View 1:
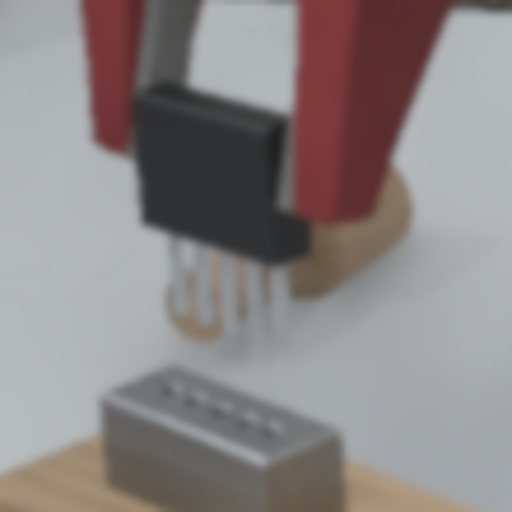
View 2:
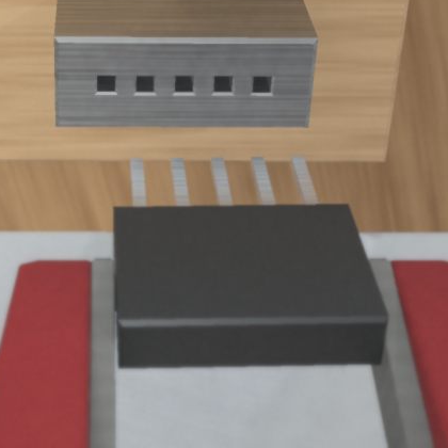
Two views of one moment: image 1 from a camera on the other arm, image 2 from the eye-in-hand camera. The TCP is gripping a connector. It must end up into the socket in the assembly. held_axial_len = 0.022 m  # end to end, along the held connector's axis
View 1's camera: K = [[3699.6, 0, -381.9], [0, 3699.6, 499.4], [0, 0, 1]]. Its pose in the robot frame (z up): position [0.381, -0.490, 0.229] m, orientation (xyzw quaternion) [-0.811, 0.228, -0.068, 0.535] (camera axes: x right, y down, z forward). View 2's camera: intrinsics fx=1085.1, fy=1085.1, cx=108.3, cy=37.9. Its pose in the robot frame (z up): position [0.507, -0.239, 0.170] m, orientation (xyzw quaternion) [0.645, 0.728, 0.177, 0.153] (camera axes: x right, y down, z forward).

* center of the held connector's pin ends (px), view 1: (231, 331)
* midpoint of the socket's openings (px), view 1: (217, 409)
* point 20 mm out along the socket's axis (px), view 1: (202, 208)
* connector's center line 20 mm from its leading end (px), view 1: (216, 127)
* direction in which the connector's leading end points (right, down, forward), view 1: [0.13, 0.91, 0.40]
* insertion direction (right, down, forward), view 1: [0.13, 0.90, 0.42]
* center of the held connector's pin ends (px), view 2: (216, 162)
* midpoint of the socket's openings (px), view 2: (184, 85)
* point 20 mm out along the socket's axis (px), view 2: (202, 220)
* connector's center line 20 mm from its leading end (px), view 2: (248, 322)
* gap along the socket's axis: 5.6 mm
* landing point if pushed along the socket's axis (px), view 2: (211, 128)
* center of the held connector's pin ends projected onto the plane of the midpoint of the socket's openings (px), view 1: (235, 386)
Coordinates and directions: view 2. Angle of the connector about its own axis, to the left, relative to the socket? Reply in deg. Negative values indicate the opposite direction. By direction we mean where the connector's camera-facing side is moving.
0
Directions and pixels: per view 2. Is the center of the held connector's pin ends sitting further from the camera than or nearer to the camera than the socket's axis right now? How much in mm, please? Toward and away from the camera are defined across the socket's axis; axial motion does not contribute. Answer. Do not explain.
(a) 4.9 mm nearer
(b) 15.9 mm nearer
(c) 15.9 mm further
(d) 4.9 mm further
d
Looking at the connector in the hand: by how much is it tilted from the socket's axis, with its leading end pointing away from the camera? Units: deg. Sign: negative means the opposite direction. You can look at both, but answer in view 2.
-1
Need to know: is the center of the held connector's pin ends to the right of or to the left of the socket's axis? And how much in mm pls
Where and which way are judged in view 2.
right, 1.8 mm
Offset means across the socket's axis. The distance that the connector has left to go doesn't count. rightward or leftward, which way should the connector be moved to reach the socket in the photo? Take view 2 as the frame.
leftward
